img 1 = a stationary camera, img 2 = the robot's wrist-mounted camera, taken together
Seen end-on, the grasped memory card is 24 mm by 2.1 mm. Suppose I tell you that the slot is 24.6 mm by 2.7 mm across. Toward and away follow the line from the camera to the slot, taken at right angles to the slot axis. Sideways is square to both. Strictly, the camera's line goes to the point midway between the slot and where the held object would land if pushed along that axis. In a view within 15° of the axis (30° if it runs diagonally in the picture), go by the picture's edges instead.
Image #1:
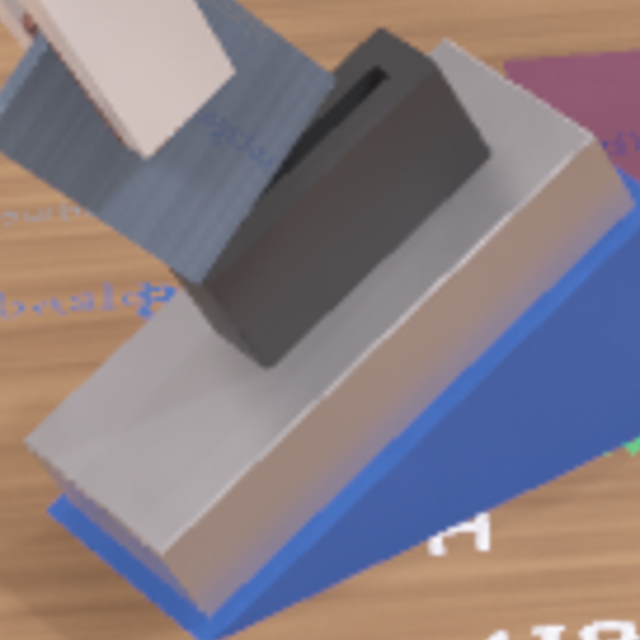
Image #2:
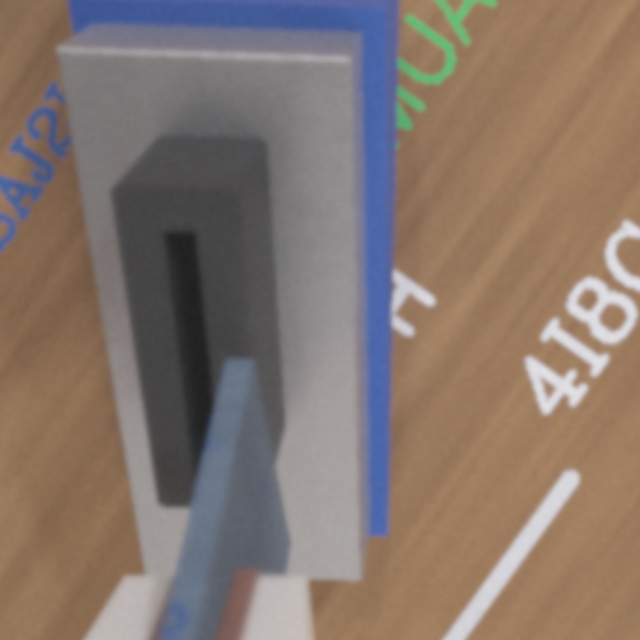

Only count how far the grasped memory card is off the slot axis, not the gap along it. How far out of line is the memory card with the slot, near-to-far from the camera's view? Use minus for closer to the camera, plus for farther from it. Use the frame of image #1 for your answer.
-7.7 mm
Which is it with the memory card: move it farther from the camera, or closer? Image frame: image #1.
Move it farther from the camera, 7.7 mm.
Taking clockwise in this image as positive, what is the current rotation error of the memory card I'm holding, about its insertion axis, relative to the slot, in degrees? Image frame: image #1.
-2°
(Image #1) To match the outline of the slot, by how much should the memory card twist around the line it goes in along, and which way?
Clockwise, 2°.
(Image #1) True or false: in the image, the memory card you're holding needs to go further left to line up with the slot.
False
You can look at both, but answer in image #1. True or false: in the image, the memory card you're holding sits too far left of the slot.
True
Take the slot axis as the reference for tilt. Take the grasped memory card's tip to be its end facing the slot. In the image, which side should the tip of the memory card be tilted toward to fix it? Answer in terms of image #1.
Left
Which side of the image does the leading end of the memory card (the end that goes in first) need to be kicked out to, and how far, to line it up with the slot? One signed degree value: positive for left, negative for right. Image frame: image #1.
15°
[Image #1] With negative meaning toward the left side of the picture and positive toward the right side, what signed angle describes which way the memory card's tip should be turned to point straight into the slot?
-15°
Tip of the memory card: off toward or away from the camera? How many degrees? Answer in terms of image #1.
Away, 4°
